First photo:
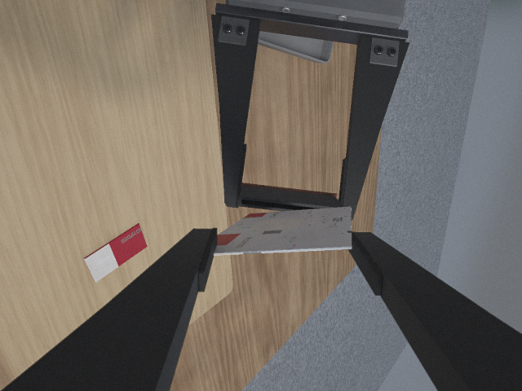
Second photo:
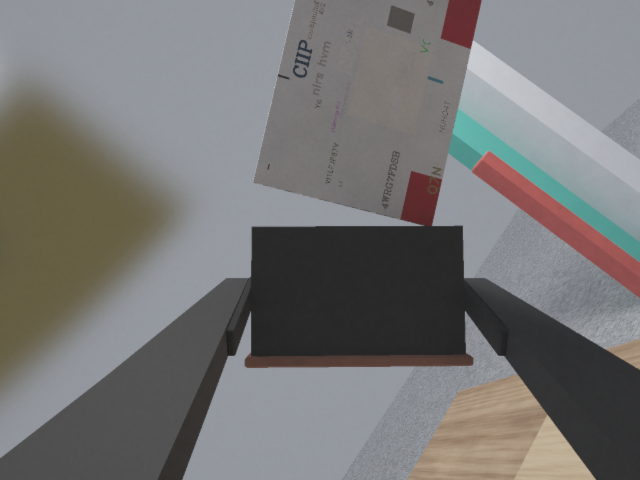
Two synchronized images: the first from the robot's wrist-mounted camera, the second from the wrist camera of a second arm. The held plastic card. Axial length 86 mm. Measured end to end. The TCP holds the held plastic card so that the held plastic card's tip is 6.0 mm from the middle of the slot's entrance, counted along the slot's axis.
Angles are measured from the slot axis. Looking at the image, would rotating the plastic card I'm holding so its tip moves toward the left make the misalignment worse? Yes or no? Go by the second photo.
Yes

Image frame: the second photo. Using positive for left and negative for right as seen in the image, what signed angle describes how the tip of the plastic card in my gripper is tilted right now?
13°

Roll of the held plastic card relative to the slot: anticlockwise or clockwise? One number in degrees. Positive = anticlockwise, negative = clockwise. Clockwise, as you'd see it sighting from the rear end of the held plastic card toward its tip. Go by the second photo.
13

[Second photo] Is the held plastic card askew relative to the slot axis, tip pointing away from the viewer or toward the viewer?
away

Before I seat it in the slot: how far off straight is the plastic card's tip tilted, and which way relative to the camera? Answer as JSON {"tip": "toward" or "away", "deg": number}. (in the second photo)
{"tip": "away", "deg": 2}

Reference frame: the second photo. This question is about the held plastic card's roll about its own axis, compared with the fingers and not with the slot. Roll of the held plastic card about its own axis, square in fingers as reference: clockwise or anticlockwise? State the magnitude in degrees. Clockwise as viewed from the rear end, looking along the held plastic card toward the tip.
anticlockwise, 7°
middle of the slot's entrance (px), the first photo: (292, 207)
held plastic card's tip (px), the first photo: (298, 210)
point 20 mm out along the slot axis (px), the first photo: (295, 216)
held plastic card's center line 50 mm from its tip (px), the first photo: (283, 229)
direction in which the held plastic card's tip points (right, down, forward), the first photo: [0.21, -0.12, 0.97]
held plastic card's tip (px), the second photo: (345, 206)
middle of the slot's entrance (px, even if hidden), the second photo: (356, 227)
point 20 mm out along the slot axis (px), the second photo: (355, 157)
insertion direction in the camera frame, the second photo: [0.01, 1.00, -0.07]
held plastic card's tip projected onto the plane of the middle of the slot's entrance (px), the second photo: (346, 227)
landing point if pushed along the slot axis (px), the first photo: (297, 208)

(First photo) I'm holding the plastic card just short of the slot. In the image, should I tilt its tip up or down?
Up

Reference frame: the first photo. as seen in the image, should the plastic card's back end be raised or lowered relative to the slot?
it should be lowered.
